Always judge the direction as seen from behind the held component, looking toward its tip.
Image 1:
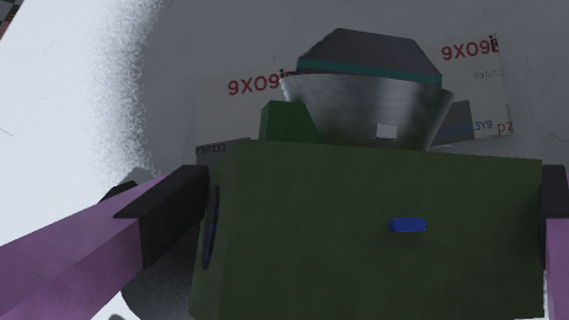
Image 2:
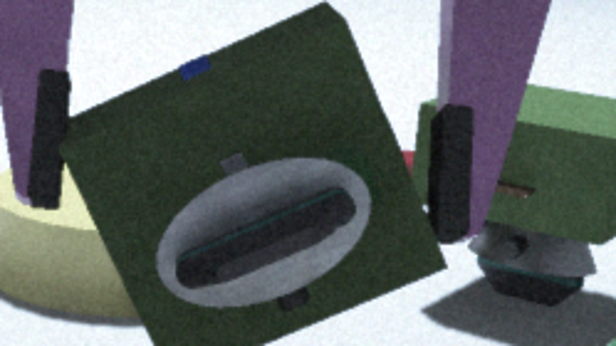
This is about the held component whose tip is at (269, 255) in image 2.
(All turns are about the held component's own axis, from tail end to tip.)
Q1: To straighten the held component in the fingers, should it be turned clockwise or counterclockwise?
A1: Counterclockwise

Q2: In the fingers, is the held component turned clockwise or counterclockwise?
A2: Clockwise
